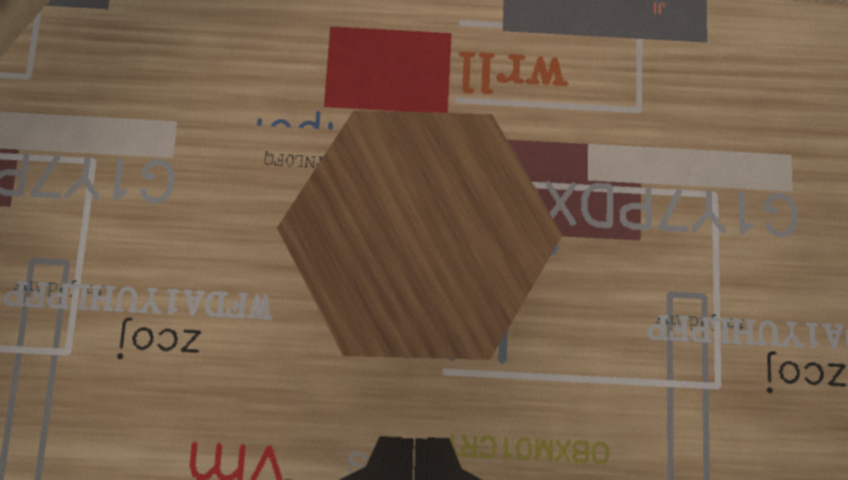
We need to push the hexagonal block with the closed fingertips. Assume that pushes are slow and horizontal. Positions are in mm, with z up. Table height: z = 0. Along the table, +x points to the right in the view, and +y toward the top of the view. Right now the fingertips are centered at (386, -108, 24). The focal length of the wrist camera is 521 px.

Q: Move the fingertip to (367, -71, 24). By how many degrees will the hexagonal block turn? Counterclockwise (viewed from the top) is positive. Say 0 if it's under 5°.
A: -20

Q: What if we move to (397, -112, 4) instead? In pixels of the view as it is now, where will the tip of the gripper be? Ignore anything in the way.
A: (455, 457)
